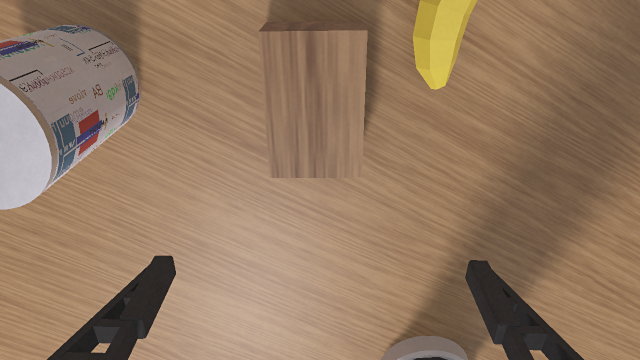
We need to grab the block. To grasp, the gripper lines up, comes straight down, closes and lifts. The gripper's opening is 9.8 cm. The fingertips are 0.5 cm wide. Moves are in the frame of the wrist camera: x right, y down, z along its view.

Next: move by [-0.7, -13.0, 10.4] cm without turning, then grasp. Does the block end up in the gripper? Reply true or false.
false

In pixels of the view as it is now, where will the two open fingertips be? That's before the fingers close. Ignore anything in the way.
[224, 7] and [391, 10]
